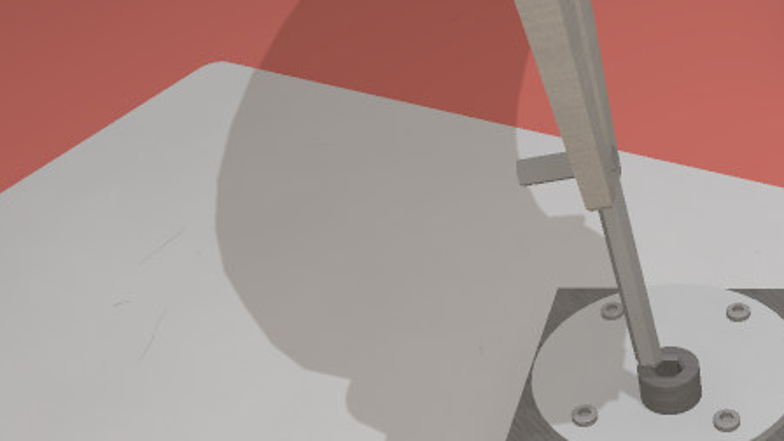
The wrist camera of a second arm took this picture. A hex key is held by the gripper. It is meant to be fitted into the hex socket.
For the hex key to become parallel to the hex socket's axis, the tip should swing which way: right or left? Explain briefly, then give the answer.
Tip at (649, 359)
30 mm back along its center line: (622, 249)
If it were straight, that would be at (636, 256)
The difference has a component of 13.3 px left
At about 4.45 px/mm, that's 13.3 / 4.45 = 3.0 mm
Its rear end leans asin(3.0 / 30) = 6° that way, so its tip points right
So: Left
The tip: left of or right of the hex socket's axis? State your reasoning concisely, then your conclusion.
Tip at (649, 359), hex socket at (668, 366)
Gap along the axis ≈ 2.8 mm
Pushed straight in, it lands at (650, 368)
Its miss has a component of 17.5 px left
Scale that way ≈ 4.18 px/mm
Offset = 17.5 / 4.18 = 4.2 mm
So: Left
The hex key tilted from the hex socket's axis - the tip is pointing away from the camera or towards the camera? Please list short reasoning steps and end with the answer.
If it were straight, the hex key would be seen about 50° from end-on
It's seen about 58° from end-on
Its rear end leans 58 - 50 = 8° away from the camera, so its tip points towards the camera
So: Towards
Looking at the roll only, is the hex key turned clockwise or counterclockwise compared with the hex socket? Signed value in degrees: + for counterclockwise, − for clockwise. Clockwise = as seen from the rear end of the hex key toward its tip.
4
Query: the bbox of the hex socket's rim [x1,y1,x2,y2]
[654, 358, 681, 374]
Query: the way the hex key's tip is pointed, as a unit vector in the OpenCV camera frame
[0.24, 0.88, 0.41]
